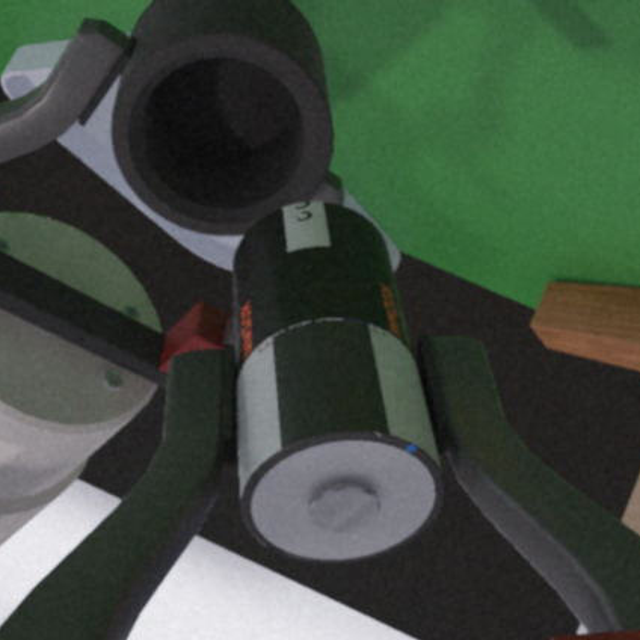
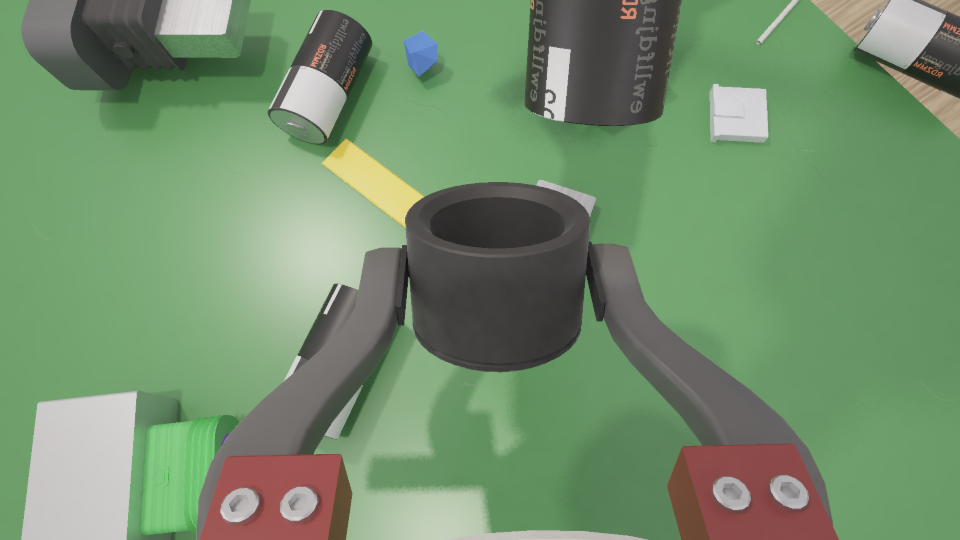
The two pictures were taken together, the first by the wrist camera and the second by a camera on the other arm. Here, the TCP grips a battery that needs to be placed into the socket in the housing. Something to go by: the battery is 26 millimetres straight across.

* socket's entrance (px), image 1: [223, 143]
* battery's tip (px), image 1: [311, 268]
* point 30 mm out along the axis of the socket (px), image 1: [220, 240]
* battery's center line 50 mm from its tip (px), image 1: [343, 504]
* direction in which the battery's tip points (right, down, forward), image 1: [-0.09, -0.70, 0.71]
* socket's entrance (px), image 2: [497, 213]
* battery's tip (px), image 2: [592, 108]
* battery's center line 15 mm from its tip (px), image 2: [601, 24]
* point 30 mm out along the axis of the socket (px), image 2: [497, 63]
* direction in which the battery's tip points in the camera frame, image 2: [-0.03, 0.88, 0.48]
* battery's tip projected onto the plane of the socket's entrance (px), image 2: [584, 213]
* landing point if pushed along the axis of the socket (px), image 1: [304, 199]
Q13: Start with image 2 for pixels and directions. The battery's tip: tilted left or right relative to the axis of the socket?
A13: left
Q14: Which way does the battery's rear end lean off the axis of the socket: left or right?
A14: right
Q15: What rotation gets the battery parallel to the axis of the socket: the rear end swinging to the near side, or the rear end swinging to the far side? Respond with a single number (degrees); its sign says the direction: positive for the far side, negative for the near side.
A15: 0
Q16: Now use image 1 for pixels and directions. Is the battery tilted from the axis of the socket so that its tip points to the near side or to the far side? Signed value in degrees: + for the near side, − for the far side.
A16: 1
